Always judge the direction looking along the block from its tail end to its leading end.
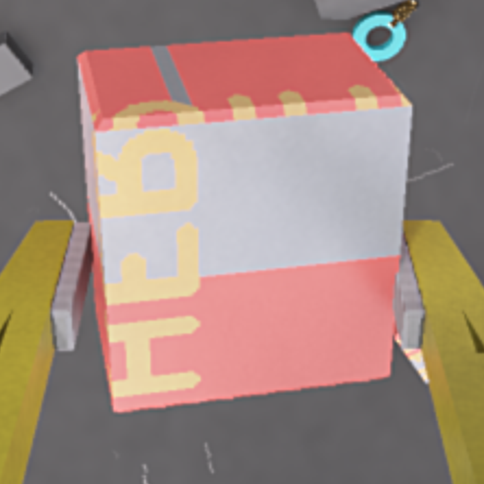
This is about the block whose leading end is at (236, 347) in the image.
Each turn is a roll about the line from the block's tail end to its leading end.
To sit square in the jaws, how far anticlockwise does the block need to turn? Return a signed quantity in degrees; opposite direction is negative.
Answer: -12
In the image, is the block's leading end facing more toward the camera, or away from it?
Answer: Away
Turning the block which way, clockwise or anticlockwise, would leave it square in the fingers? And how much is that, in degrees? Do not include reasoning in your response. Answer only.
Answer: Clockwise, 12°
